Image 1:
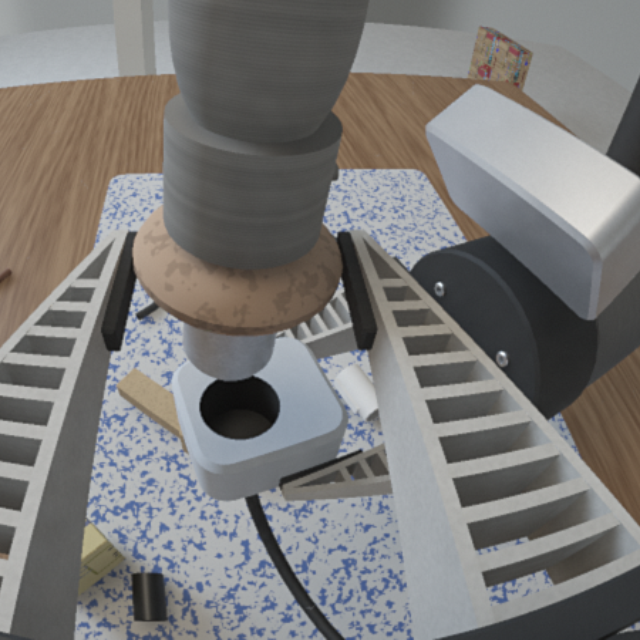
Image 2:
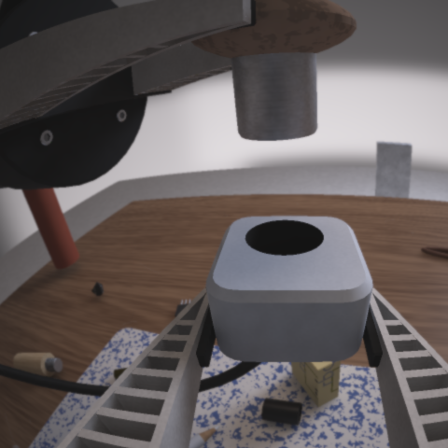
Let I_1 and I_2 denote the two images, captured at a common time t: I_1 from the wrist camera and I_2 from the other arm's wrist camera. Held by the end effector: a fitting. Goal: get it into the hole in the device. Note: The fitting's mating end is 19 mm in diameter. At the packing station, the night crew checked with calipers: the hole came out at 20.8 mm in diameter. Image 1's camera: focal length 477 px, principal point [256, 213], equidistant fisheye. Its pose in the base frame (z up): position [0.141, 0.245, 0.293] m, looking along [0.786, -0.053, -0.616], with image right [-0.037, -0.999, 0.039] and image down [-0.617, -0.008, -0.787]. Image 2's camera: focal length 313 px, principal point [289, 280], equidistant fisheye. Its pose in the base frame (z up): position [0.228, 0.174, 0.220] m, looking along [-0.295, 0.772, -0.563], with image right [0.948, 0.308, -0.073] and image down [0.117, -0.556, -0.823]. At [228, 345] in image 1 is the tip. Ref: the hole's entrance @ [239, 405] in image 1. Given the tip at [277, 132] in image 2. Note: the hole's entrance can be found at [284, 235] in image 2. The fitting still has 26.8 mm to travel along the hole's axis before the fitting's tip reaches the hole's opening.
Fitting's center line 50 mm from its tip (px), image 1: [253, 124]
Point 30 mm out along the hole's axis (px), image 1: [239, 327]
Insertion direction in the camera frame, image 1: [-0.02, 0.83, 0.56]
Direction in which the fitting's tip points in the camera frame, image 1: [-0.11, 0.82, 0.57]
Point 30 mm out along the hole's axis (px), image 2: [283, 120]
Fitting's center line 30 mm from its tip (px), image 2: [271, 10]
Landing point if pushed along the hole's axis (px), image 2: [279, 230]
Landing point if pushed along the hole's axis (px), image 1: [230, 412]

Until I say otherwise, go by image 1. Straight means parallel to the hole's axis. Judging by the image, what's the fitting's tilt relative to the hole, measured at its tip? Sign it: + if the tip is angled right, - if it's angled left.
-5°

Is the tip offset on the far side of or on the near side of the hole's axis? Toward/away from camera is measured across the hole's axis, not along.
Near side

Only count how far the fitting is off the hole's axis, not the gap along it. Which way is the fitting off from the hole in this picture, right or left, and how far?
Left, 2.3 mm

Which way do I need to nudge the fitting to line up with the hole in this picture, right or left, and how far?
Right, 2.3 mm

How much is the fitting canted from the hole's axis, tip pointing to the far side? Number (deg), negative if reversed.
1

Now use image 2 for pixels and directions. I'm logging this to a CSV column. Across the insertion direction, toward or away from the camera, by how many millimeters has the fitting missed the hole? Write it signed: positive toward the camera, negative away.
-3.0
